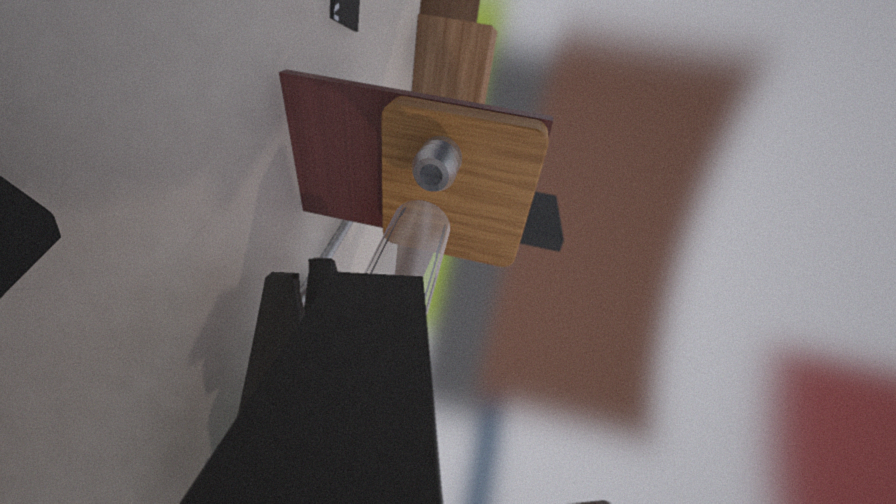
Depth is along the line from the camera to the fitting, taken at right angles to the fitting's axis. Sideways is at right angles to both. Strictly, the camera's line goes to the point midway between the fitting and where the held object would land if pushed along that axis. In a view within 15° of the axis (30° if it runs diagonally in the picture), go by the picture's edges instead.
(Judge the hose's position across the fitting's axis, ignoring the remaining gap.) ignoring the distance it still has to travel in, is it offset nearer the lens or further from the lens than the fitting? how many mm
further from the lens, 9.8 mm
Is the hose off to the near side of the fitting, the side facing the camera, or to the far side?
far
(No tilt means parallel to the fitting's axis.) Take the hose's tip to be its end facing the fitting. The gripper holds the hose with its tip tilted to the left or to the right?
The tip is tilted to the left.
